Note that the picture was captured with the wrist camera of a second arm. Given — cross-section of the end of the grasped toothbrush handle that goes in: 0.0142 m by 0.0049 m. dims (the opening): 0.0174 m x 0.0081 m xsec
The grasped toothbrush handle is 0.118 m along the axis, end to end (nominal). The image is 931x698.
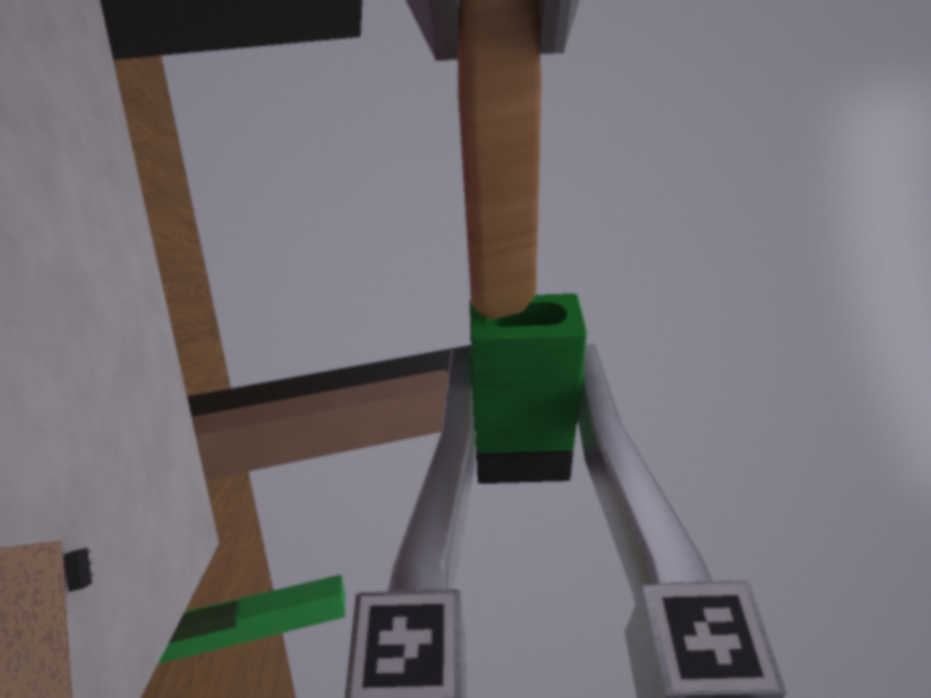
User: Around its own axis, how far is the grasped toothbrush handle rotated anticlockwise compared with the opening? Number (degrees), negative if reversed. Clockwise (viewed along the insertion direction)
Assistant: 18

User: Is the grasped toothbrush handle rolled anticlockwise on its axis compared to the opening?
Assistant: Yes

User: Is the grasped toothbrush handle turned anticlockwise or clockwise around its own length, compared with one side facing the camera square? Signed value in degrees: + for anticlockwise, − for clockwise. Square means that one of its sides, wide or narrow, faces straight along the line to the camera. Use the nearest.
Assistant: 21
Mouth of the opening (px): [526, 314]
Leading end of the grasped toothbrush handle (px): [504, 311]
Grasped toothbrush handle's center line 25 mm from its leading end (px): [502, 203]
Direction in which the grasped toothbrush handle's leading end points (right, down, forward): [0.06, 0.75, 0.65]
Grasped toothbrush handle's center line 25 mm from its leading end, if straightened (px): [504, 203]
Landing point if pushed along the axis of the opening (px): [504, 315]
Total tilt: 1°
